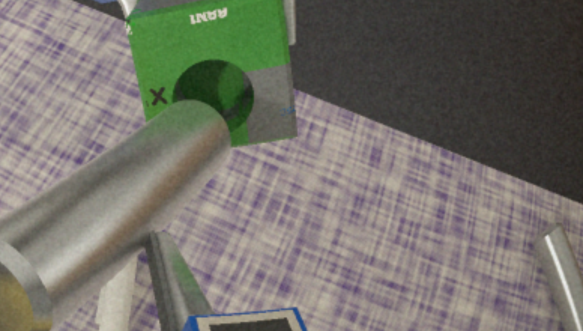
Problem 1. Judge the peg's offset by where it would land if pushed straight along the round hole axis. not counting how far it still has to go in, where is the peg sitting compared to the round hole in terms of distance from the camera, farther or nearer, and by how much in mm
farther, 5.5 mm
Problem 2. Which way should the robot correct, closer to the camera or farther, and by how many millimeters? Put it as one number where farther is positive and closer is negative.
-5.5 mm
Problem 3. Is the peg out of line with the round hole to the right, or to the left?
left
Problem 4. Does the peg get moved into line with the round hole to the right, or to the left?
right
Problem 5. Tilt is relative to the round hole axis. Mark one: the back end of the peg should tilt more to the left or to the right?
right
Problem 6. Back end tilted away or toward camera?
toward
